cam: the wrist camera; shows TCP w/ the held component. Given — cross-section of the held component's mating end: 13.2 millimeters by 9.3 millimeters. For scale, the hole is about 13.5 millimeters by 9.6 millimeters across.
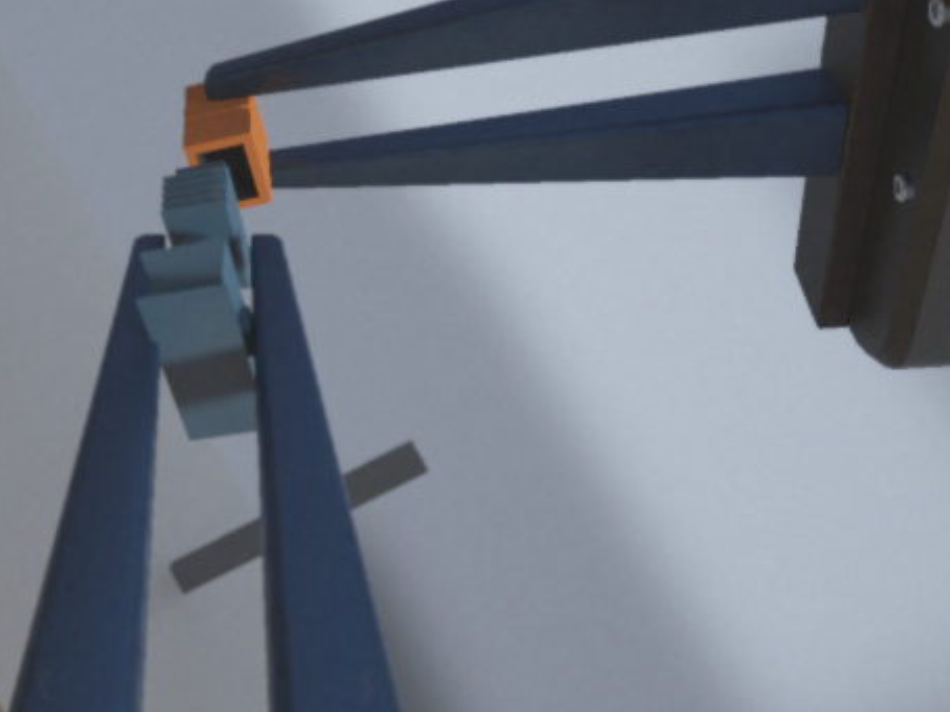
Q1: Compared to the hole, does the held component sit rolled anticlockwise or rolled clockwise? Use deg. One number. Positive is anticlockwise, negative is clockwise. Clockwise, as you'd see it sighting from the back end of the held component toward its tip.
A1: -2
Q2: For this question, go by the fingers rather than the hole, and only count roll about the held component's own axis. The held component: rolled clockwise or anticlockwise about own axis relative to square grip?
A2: Anticlockwise
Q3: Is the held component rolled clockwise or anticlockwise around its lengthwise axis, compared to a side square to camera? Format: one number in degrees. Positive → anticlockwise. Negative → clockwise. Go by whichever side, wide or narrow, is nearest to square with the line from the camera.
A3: +13
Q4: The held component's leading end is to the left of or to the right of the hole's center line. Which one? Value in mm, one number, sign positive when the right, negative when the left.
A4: -4.0
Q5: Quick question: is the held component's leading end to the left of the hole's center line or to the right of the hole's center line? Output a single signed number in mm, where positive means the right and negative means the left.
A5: -4.0
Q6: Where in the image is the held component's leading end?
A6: (207, 190)
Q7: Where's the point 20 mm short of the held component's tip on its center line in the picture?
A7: (207, 258)
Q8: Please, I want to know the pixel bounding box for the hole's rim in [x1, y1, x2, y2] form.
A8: [195, 143, 259, 207]
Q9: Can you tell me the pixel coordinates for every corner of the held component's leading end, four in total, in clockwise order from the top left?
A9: (177, 168), (223, 160), (237, 211), (193, 219)
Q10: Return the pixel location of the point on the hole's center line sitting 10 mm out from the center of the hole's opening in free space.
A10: (228, 207)
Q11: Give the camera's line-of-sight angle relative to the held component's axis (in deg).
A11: 37
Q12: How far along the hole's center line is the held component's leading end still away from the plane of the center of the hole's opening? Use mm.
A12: 5.1 mm
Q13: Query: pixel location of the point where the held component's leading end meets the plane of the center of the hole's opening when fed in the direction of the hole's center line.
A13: (207, 174)
